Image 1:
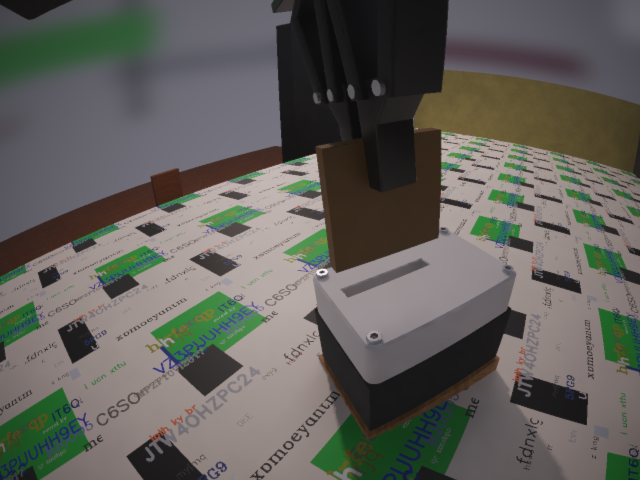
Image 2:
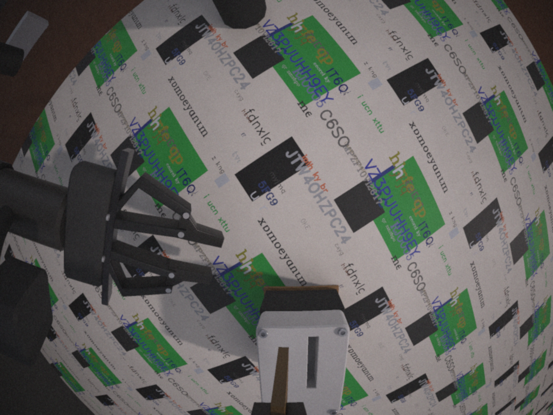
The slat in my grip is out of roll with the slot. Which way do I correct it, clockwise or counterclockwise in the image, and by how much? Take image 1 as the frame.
Counterclockwise, by 2°.
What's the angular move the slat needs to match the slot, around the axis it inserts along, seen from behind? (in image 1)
2 degrees counterclockwise
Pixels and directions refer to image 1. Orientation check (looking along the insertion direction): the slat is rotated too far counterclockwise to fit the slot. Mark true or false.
False
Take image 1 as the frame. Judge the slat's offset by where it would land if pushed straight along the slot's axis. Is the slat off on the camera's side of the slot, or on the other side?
the camera's side
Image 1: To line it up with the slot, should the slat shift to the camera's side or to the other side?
the other side
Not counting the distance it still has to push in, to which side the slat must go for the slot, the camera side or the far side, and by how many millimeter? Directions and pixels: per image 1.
To the far side, 22.9 mm.
